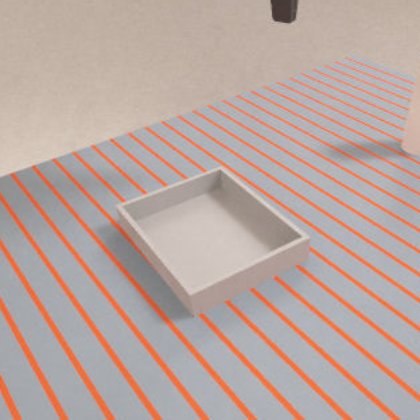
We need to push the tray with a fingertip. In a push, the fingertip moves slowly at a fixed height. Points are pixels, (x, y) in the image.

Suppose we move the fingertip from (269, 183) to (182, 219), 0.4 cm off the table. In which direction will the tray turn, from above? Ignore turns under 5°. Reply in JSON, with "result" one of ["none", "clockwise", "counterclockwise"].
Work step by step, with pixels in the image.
In the image, it goes mostly left.
The center of mass is at (210, 235).
The push's line passes above the center of mass.
Pushing left, above the center of mass, turns it counterclockwise.
Answer: {"result": "counterclockwise"}
